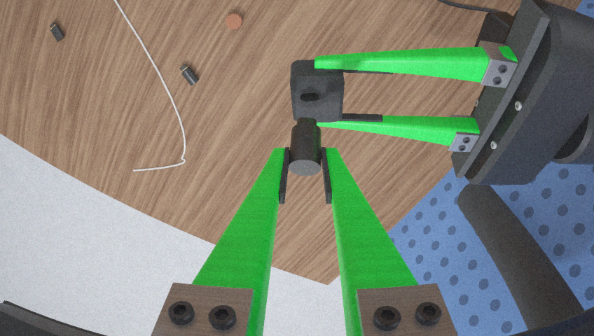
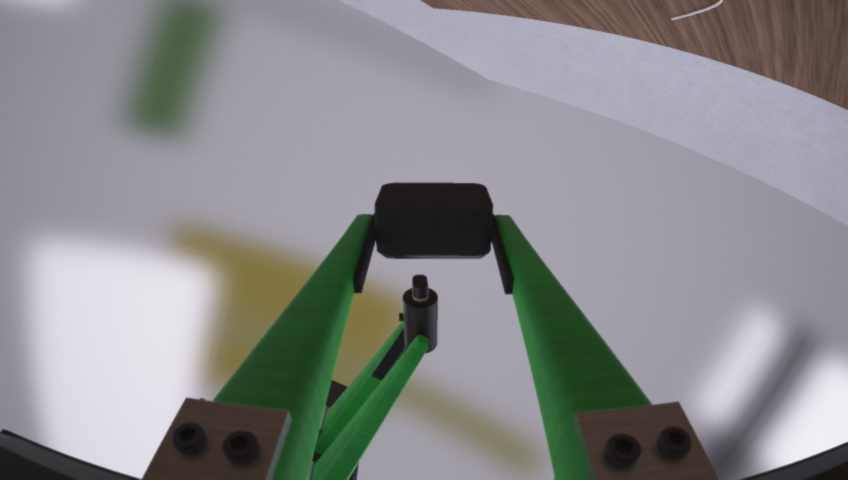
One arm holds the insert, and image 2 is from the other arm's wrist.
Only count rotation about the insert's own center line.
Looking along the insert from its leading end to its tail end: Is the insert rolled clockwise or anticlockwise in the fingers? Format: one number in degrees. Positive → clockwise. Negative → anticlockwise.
-3.6

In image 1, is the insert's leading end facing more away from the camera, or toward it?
Away
